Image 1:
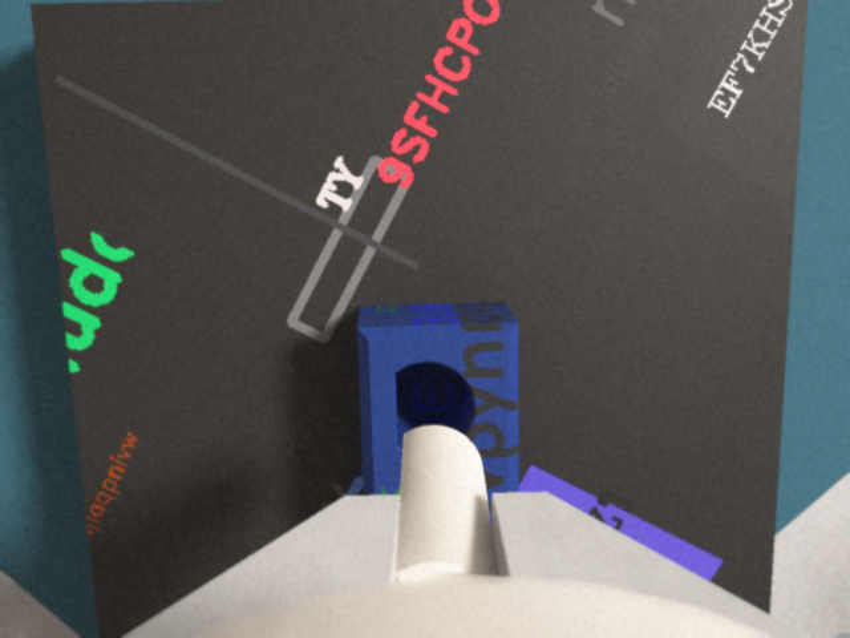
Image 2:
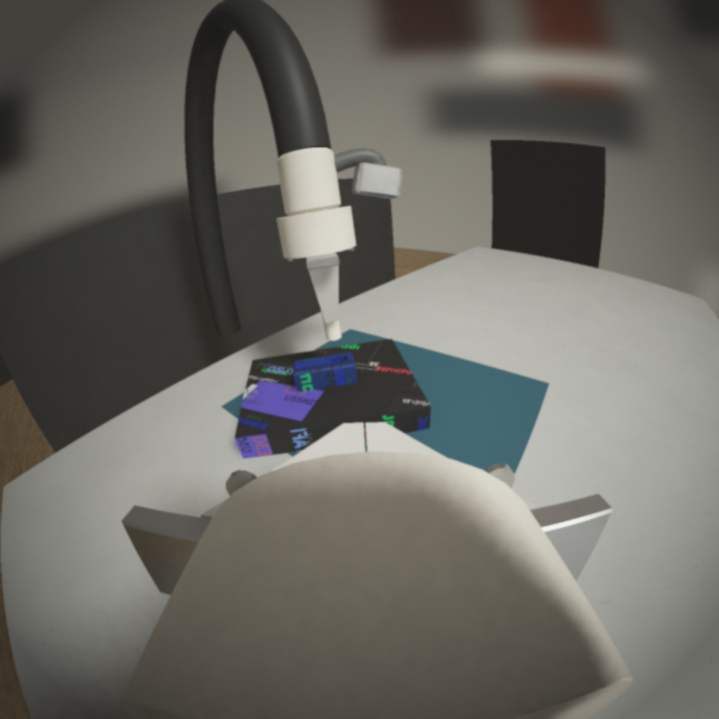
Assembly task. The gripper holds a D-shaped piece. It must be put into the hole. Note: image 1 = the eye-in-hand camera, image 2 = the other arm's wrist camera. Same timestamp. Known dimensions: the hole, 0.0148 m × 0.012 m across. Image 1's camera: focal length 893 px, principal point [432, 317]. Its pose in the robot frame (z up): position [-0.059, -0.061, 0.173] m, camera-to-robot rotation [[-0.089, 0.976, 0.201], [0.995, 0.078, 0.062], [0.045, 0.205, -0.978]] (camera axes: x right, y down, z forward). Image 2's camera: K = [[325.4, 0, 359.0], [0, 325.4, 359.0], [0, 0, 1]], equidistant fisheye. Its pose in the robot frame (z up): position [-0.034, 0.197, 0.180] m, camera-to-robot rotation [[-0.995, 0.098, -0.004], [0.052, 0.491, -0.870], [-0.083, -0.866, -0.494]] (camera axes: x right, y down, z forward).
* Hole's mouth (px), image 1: [426, 409]
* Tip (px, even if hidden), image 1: [432, 470]
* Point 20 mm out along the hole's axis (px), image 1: [432, 455]
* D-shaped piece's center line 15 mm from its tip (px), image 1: [434, 524]
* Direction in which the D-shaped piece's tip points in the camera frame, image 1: [-0.01, -0.24, 0.97]
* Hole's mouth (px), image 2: [338, 358]
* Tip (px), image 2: [333, 337]
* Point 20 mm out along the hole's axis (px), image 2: [336, 338]
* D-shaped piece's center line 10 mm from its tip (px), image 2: [331, 327]
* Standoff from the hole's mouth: 20.7 mm
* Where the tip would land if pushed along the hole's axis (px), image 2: [336, 358]
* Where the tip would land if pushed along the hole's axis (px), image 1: [426, 420]
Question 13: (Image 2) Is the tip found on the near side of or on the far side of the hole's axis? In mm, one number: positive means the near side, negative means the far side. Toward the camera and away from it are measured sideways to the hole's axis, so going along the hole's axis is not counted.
0.1
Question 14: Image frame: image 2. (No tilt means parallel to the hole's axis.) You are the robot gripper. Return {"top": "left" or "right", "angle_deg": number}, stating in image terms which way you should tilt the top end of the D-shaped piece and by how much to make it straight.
{"top": "right", "angle_deg": 2.3}
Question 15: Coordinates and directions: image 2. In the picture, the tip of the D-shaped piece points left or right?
right
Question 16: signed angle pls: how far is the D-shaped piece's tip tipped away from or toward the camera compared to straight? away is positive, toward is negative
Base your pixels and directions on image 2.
-2.1°
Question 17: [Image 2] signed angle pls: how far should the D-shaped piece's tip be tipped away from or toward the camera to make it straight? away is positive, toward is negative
+2.1°
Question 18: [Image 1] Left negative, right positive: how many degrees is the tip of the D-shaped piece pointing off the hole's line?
2.4°
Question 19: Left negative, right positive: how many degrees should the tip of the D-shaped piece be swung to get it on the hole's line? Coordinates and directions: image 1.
-2.4°
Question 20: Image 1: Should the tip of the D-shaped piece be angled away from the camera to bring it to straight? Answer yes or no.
yes
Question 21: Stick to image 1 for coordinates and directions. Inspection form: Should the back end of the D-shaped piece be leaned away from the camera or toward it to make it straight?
The back end should be leaned 2.0° toward the camera.
